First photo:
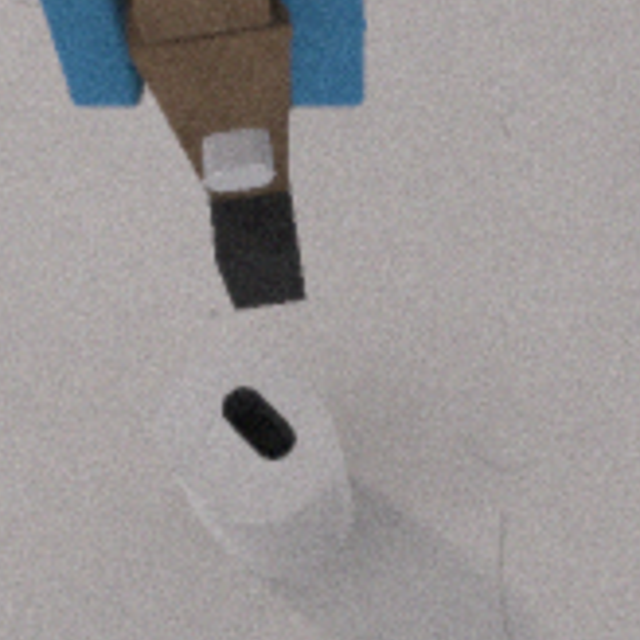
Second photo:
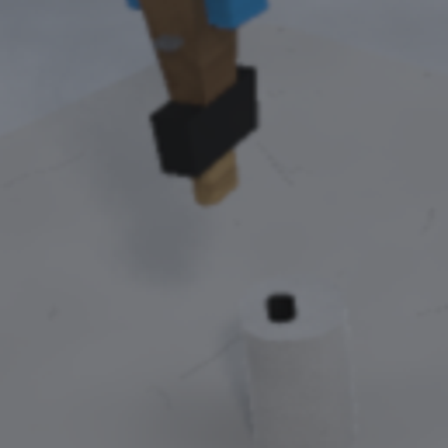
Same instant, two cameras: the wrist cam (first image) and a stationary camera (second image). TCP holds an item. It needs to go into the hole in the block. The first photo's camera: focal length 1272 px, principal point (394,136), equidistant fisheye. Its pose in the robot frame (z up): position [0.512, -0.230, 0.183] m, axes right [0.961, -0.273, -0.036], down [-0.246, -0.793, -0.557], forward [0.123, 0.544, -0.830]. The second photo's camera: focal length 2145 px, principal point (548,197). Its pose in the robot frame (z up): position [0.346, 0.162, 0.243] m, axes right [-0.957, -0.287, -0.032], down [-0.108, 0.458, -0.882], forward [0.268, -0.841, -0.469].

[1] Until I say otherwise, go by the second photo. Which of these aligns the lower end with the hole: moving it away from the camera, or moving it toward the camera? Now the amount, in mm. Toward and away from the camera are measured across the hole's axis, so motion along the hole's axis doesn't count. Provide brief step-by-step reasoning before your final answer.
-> The second photo: lower end at (217,192), hole at (281,308)
The first photo: lower end at (268,254), hole at (258,423)
Let g be the gap along the axis, d the offset away from the second photo's camera, and s the offset to the right in the second photo
s ≈ -9.6 mm
In the second photo it looks 22.8 mm out along the axis: 0.86 g + 0.51 d + 0.01 s = 22.8
In the first photo it looks 17.6 mm out along the axis: 0.38 g - 0.86 d - 0.33 s = 17.6
Solving: g = 29.0 mm, d = -4.0 mm
Answer: away, 4.0 mm
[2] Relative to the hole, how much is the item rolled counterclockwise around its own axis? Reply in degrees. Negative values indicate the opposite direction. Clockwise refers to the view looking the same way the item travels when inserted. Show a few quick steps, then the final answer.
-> Across its lower end, its midline runs from (206,190) to (228,194)
Matched to the hole, that would run from (204,194) to (230,191)
So it's rolled about 34° clockwise
Answer: -34
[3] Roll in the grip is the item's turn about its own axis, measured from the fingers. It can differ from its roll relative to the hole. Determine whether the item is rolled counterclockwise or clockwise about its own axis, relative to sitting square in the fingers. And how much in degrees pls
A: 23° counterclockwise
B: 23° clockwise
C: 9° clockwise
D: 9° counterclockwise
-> D
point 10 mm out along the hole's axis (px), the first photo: (247,394)
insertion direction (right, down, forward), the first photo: [0.04, 0.56, 0.83]
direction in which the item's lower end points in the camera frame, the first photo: [0.03, 0.56, 0.83]
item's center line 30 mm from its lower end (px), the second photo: (197,46)
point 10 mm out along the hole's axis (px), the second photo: (276,263)
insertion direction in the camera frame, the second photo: [0.03, 0.88, 0.47]
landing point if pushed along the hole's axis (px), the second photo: (232,324)
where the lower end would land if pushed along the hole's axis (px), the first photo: (294,357)
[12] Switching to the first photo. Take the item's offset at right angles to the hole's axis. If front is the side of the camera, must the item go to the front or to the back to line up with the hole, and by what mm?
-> To the front, 7.6 mm.
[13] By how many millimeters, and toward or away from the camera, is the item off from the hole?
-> 7.6 mm away from the camera.
